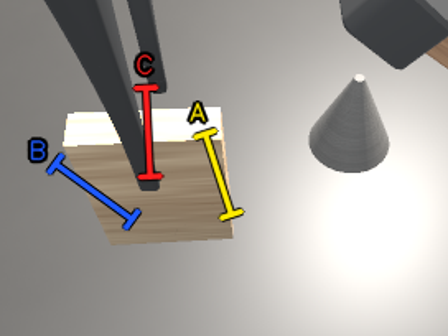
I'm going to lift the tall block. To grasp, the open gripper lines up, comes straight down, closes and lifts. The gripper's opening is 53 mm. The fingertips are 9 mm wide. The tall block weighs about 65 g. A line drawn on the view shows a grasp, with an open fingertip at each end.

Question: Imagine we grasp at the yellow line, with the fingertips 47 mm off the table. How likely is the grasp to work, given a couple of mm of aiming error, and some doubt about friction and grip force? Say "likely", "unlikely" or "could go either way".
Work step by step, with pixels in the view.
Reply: Open fingertips: (205, 133) and (231, 214)
Way in: clear.
The fingers overlap it by 39 mm from their tips.
Width at the pads: 19 mm
Once gripped, the pads press on it about 5° from head-on.
Weight: about 65 g
Center of mass: (160, 183), 31 mm horizontally from the middle of where it's gripped
The pads can hold that.
Answer: likely
